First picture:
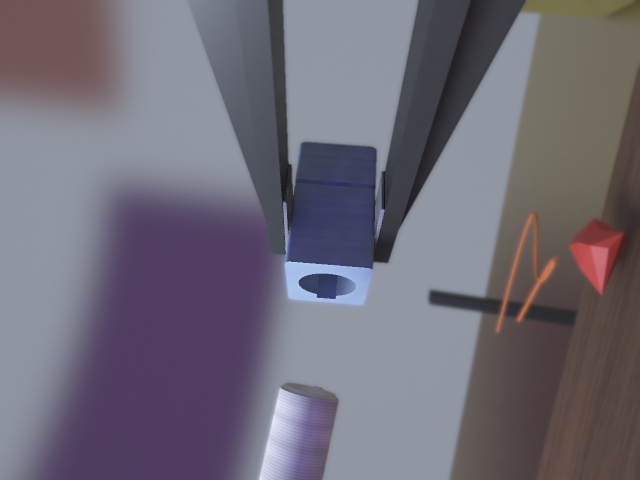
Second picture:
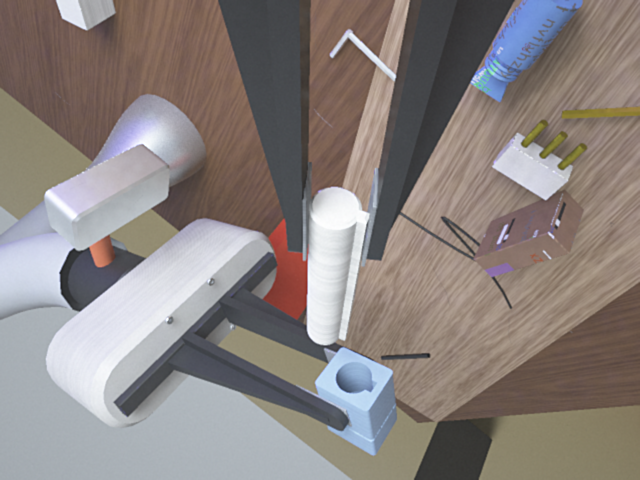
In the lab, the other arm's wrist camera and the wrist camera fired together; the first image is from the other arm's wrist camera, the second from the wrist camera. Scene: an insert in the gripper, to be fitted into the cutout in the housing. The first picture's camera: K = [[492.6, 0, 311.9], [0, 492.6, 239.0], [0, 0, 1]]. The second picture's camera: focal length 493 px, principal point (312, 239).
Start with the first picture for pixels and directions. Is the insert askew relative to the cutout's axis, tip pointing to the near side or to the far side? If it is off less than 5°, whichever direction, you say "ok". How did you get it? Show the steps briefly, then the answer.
If it were straight, the insert would be seen about 79° from end-on
It's seen about 97° from end-on
Its tail end leans 97 - 79 = 18° to the far side, so its tip points to the near side
Final answer: Near side
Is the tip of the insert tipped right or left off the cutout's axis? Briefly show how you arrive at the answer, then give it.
Tip at (310, 389)
10 mm back along its center line: (301, 431)
If it were straight, that would be at (306, 432)
The difference has a component of 5.6 px left
At about 4.2 px/mm, that's 5.6 / 4.2 = 1.3 mm
Its tail end leans asin(1.3 / 10) = 7° that way, so its tip points right
Final answer: Right
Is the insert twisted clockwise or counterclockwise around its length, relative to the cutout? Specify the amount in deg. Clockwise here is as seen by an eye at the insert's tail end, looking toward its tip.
Counterclockwise, 12°
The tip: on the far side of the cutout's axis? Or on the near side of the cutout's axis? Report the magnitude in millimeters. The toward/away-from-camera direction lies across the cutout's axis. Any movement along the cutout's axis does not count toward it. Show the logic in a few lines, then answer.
The first picture: tip at (310, 389), cutout at (327, 285)
The second picture: tip at (324, 329), cutout at (353, 377)
Let g be the gap along the axis, d the offset away from the first picture's camera, and s the offset to the right in the first picture
s ≈ -2.2 mm
In the first picture it looks 25.6 mm out along the axis: 0.93 g + 0.38 d = 25.6
In the second picture it looks 21.4 mm out along the axis: 0.56 g - 0.55 d + 0.62 s = 21.4
Solving: g = 31.4 mm, d = -9.4 mm
Final answer: Near side, 9.4 mm
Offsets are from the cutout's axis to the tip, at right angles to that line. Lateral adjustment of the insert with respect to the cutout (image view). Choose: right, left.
Right
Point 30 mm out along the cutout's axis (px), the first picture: (318, 391)
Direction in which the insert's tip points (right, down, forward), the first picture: [0.22, -0.96, 0.16]
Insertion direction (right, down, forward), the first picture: [0.09, -0.88, 0.46]
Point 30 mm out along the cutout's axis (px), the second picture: (346, 336)
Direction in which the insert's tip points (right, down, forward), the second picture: [-0.01, 0.55, 0.84]
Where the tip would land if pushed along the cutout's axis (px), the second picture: (334, 372)
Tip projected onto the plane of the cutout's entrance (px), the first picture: (320, 271)
